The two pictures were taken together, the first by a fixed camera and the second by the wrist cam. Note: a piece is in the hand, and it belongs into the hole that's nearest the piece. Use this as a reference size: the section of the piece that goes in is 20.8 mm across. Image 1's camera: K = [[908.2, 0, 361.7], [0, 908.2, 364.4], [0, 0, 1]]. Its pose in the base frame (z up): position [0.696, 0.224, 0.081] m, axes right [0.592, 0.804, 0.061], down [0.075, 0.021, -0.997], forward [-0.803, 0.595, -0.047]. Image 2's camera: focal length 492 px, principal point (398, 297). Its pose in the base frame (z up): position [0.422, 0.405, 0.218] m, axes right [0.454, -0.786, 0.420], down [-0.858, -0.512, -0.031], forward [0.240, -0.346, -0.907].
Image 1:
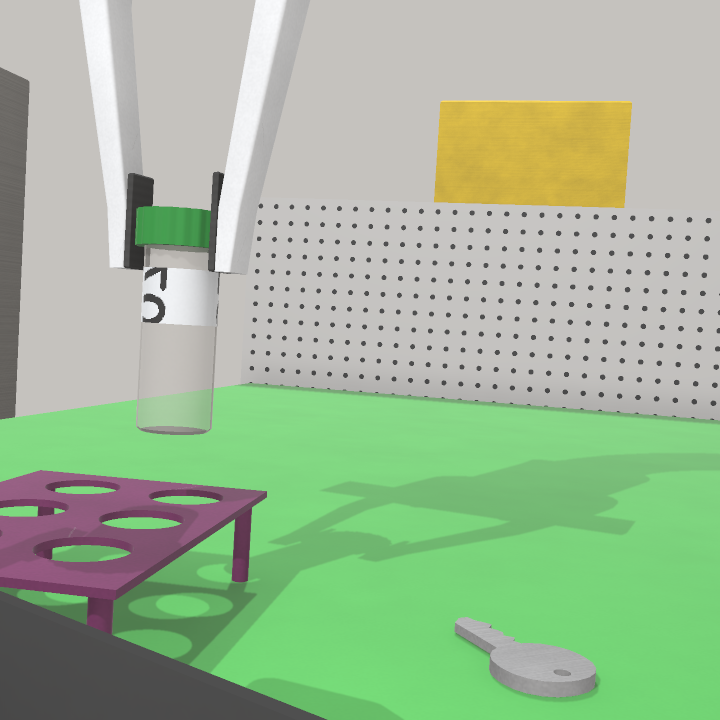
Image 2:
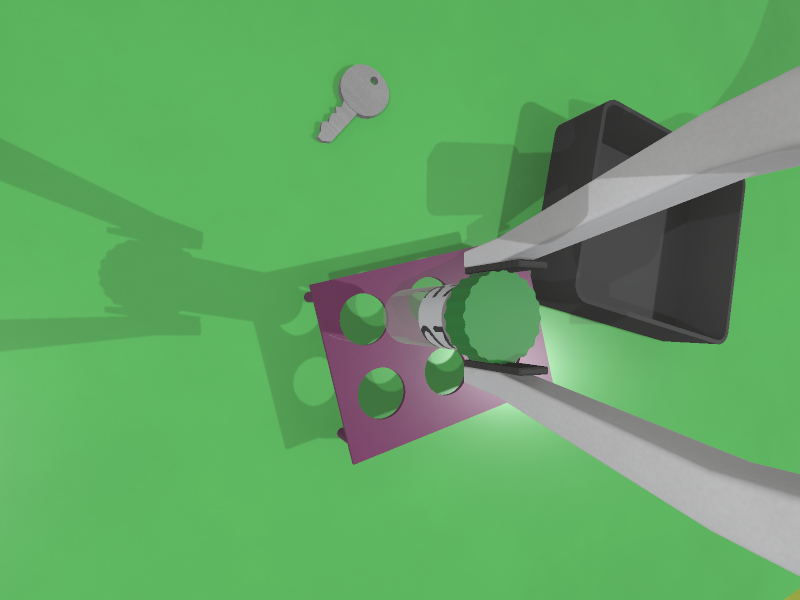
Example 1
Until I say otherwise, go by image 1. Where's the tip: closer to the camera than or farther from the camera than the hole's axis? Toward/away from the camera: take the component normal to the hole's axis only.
closer
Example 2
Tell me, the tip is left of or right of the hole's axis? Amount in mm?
4.5 mm left
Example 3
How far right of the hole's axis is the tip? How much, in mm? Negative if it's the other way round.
-4.5
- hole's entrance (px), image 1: (186, 496)
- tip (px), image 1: (173, 430)
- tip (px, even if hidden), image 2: (407, 316)
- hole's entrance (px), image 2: (364, 319)
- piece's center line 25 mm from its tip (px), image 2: (439, 316)
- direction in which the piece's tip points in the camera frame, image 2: [-0.42, 0.03, 0.91]
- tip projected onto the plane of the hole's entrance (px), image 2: (386, 316)
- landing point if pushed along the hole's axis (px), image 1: (170, 502)
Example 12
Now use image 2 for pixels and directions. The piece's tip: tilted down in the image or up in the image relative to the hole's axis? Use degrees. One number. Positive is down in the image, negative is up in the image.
0
